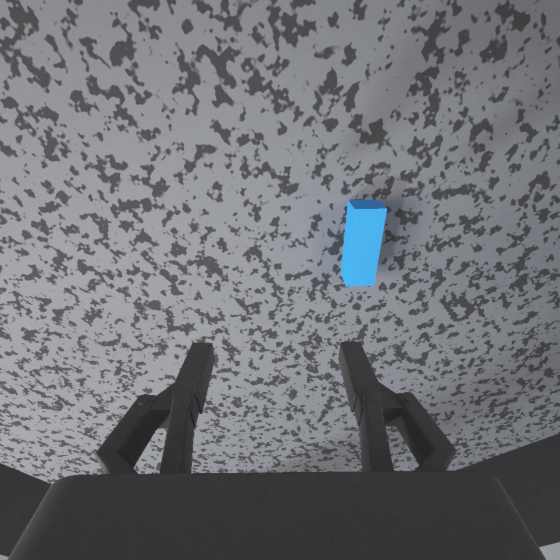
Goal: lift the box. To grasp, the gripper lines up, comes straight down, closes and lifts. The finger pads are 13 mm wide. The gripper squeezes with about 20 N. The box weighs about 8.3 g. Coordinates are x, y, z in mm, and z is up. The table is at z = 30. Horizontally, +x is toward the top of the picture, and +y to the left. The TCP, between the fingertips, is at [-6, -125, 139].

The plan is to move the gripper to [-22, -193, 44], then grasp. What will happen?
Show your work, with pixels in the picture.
Open fingertips: [316, 283] and [396, 283]
Their height above the table: 14 mm
Way in: clear.
The fingers overlap it by 9 mm from their tips.
Width at the pads: 22 mm
Once gripped, the pads press on it head-on.
Weight: about 8.3 g
Center of mass: [361, 244], 31 mm horizontally from the middle of where it's gripped
The pads can hold that.
Answer: It's held firmly, and lifts cleanly.

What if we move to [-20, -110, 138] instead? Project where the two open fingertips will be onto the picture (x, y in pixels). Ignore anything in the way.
[190, 368] and [309, 368]

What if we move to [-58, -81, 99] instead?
[171, 365] and [263, 364]
